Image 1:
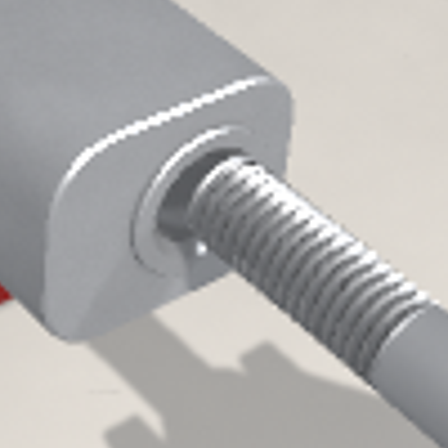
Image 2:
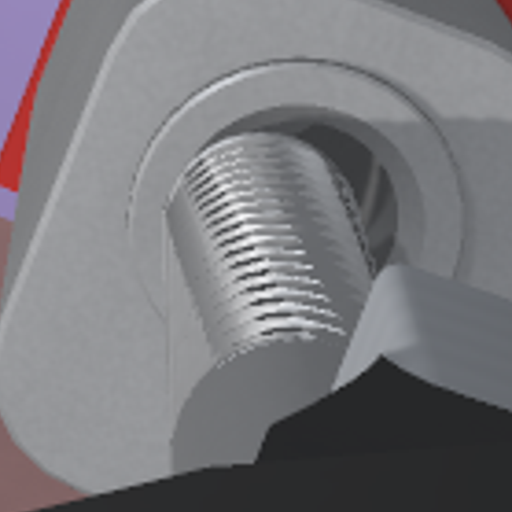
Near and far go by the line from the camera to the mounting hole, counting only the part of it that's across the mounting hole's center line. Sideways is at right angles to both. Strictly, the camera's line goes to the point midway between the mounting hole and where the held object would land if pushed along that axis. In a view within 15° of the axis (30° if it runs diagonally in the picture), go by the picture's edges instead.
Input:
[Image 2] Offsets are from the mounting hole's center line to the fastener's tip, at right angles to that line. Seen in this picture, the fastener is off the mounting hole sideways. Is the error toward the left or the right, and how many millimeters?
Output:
Toward the left, 2.9 mm
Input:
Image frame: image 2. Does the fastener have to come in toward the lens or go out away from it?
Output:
out
